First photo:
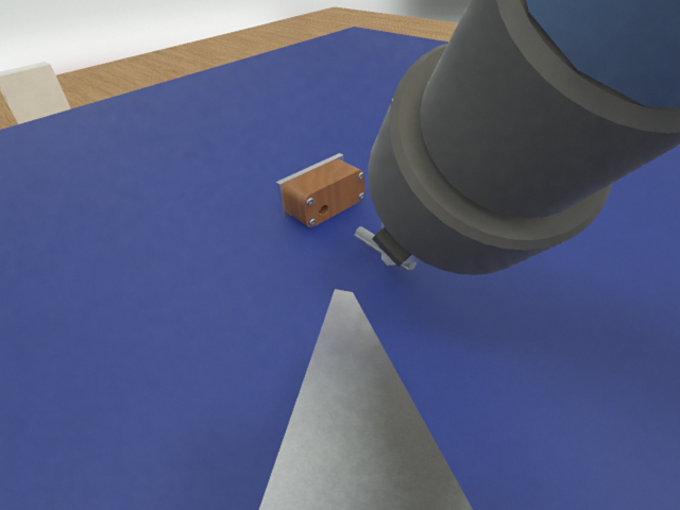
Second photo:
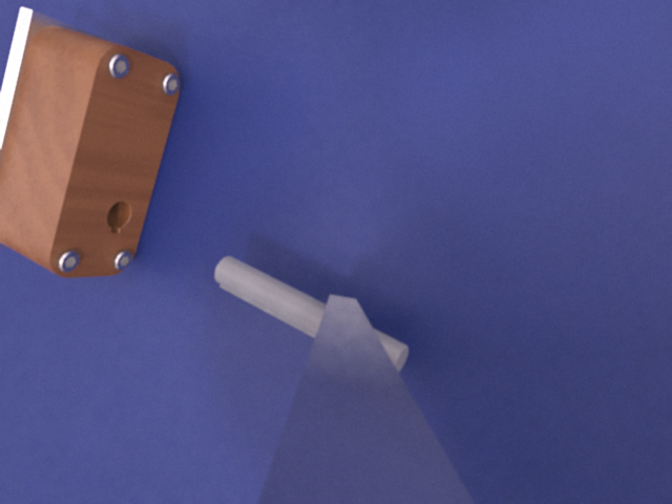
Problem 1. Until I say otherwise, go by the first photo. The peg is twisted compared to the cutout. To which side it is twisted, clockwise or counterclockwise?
Counterclockwise
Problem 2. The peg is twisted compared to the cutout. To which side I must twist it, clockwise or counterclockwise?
Clockwise
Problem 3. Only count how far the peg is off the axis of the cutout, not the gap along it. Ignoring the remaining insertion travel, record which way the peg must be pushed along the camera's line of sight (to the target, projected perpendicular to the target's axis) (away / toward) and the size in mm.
Away, 1.1 mm
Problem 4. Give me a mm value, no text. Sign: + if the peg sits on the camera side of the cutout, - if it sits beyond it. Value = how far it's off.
1.1
